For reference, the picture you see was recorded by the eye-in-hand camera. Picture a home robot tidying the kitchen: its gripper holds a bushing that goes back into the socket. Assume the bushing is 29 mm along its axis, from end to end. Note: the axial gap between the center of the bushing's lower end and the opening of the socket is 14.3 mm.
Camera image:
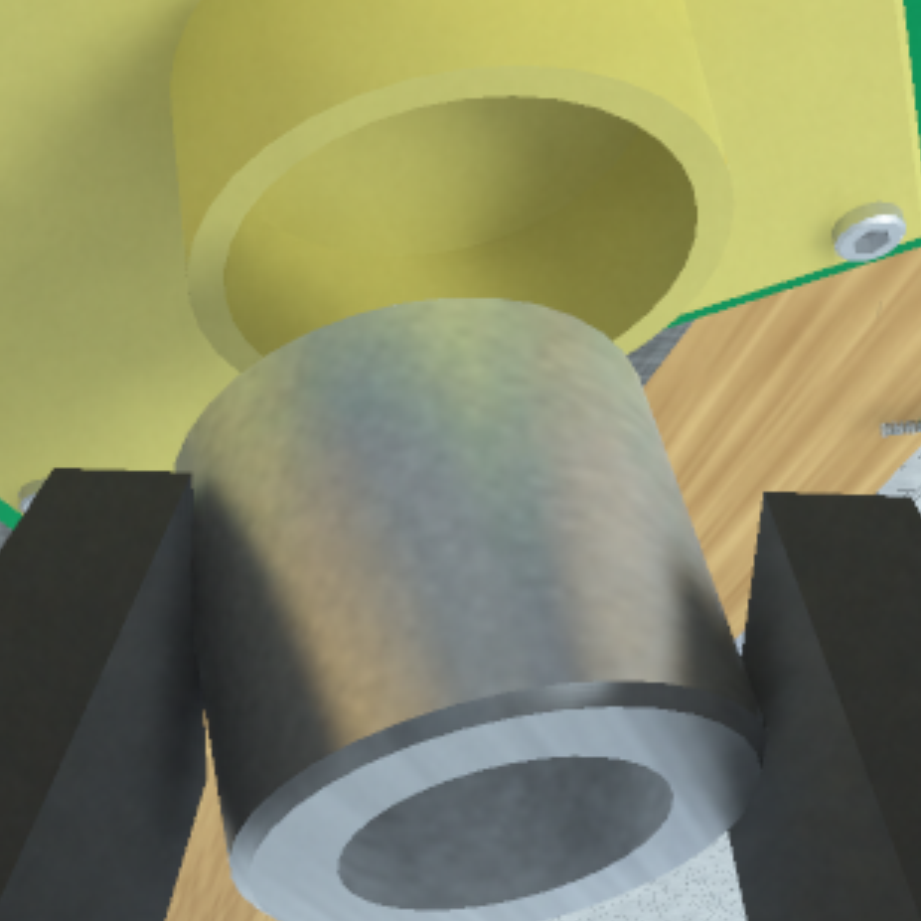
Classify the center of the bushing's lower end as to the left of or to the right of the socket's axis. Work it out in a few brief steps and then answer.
Leading end at (410, 469), socket at (460, 268)
Gap along the axis ≈ 14.3 mm
Pushed straight in, it lands at (385, 304)
Its miss has a component of 79.6 px to the left
Scale that way ≈ 13.54 px/mm
Offset = 79.6 / 13.54 = 5.9 mm
Final answer: Left

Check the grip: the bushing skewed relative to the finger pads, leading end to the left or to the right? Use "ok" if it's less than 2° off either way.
Left

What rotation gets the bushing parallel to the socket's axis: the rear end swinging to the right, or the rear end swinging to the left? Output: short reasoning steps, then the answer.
Leading end at (410, 469)
20 mm back along its center line: (472, 710)
If it were straight, that would be at (450, 729)
The difference has a component of 25.5 px to the right
At about 15.24 px/mm, that's 25.5 / 15.24 = 1.7 mm
Its rear end leans asin(1.7 / 20) = 5° that way, so its leading end points to the left
Final answer: Left

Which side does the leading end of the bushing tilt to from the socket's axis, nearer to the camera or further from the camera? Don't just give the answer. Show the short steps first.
If it were straight, the bushing would be seen about 60° from end-on
It's seen about 54° from end-on
Its rear end leans 60 - 54 = 6° nearer to the camera, so its leading end points further from the camera
Final answer: Further

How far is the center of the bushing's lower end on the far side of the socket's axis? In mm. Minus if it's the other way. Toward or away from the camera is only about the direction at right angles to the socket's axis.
2.8

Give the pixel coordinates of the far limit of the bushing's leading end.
(438, 592)

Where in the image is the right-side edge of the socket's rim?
(696, 224)

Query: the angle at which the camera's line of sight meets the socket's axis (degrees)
54

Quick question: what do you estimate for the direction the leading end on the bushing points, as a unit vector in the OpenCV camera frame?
[-0.18, -0.84, 0.51]
